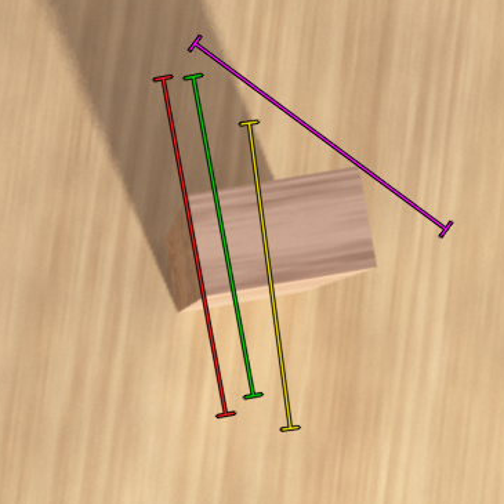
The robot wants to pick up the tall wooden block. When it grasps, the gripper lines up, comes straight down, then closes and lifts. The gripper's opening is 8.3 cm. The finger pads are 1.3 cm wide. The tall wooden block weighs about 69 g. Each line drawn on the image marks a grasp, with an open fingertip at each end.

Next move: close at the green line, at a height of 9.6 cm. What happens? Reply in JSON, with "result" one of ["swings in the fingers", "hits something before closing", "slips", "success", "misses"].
{"result": "success"}
